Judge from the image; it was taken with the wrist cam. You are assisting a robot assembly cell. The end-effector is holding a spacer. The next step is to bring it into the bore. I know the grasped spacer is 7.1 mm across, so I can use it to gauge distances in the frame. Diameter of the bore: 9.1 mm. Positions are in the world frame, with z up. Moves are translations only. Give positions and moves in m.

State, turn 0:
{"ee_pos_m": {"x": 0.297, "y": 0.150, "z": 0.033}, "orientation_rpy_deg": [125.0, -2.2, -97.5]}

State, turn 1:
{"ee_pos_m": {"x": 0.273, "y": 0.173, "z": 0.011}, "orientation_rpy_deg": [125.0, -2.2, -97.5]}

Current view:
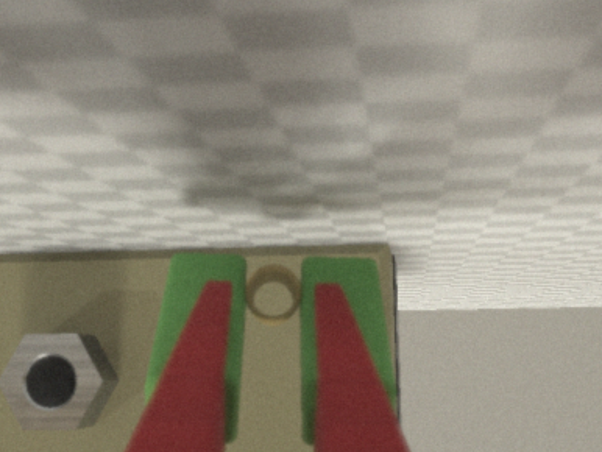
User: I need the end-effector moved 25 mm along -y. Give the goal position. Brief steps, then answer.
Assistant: Now at {"x": 0.273, "y": 0.173, "z": 0.011}
Move by {"x": 0.000, "y": -0.025, "z": 0.000}
x: 0.273 + 0.000 = 0.273
y: 0.173 - 0.025 = 0.148
z: 0.011 + 0.000 = 0.011
Answer: {"x": 0.273, "y": 0.148, "z": 0.011}

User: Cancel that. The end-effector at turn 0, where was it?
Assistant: {"x": 0.297, "y": 0.150, "z": 0.033}
